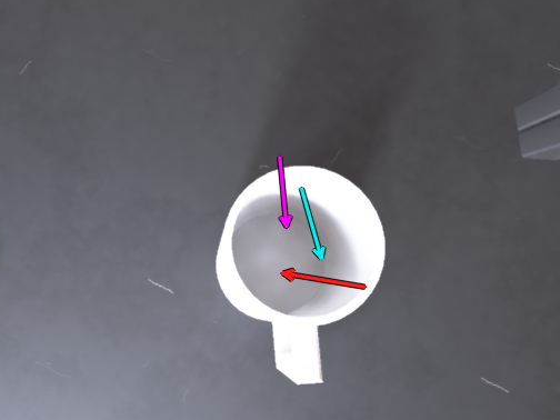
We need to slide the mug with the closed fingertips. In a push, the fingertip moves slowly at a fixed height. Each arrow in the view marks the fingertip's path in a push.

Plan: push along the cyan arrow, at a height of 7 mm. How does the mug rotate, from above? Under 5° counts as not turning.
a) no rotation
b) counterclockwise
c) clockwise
c
